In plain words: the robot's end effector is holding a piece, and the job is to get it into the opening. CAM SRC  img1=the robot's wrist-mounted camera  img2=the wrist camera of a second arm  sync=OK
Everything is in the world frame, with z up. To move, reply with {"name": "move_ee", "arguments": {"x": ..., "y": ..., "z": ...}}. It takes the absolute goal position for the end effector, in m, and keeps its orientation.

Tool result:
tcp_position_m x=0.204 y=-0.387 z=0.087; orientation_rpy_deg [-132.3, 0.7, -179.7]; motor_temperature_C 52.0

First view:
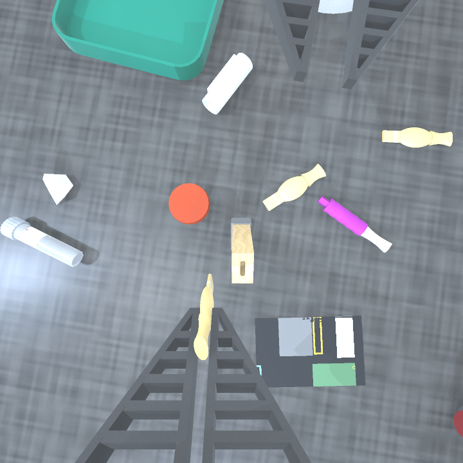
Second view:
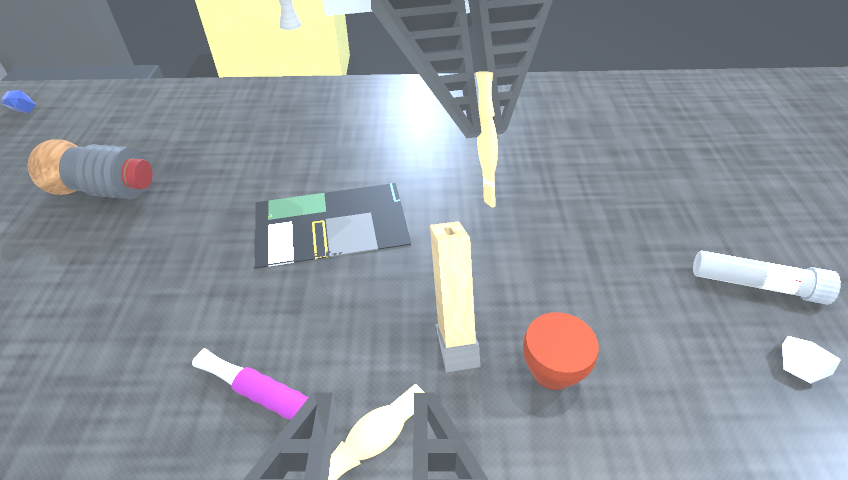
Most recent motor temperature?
52.0 C
